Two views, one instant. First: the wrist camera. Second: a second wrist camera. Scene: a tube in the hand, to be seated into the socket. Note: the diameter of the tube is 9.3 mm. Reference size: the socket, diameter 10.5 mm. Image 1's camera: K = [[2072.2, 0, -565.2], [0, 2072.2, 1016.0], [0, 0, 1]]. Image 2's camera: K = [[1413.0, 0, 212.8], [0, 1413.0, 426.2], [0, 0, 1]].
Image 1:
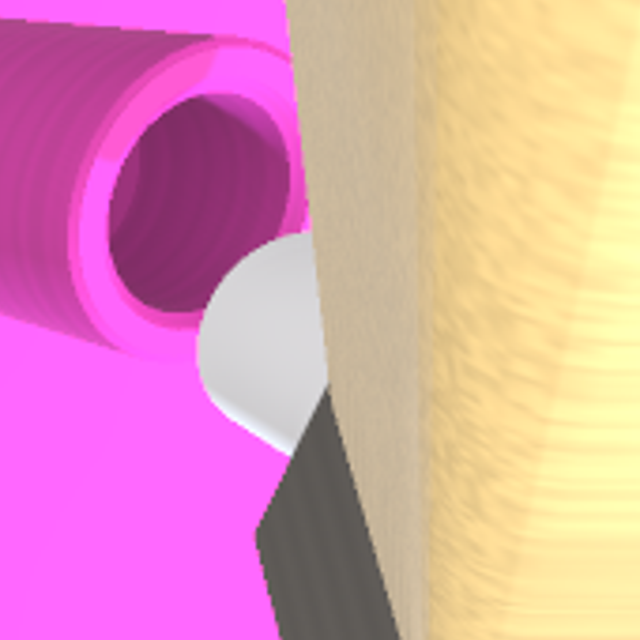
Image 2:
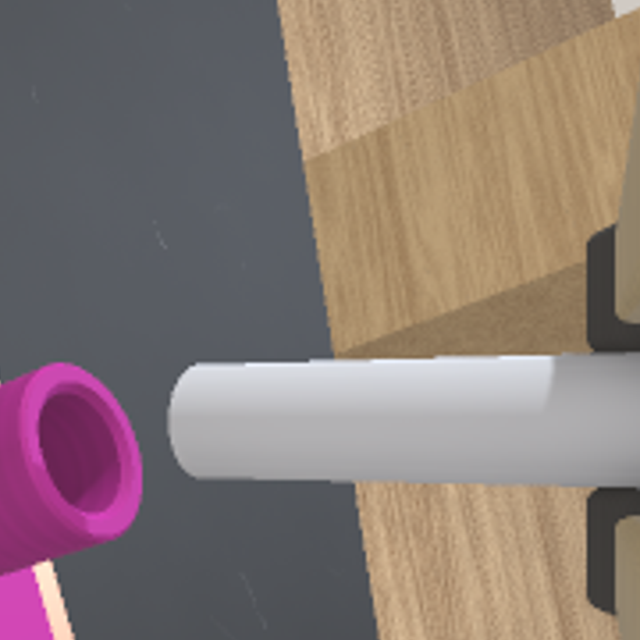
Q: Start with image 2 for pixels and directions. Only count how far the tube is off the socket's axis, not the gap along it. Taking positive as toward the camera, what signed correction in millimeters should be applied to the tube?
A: +4.7 mm

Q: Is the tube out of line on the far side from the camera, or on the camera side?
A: On the far side from the camera, 4.7 mm.

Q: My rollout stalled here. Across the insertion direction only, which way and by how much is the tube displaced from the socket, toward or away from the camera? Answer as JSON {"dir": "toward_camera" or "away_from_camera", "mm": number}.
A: {"dir": "away_from_camera", "mm": 4.7}

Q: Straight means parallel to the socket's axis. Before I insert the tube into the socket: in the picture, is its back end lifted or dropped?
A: Dropped

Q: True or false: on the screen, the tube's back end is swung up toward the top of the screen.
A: False
